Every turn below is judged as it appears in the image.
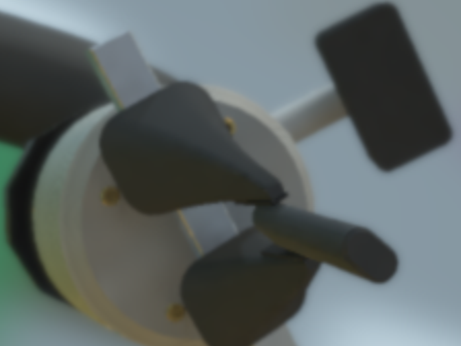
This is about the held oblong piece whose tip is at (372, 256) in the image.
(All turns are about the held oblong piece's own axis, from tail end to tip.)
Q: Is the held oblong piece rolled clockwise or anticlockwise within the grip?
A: Anticlockwise
